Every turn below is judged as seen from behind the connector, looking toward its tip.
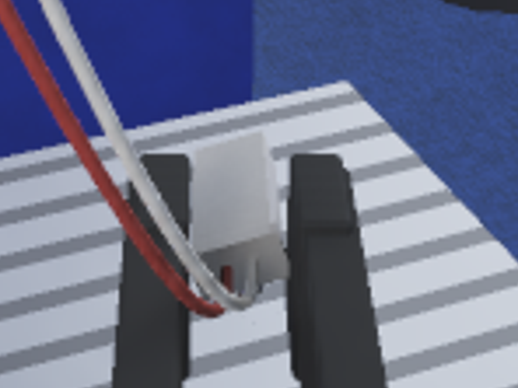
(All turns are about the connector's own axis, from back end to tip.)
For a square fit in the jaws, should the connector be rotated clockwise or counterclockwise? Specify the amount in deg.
18° clockwise
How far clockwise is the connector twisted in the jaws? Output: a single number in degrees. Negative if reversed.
-18
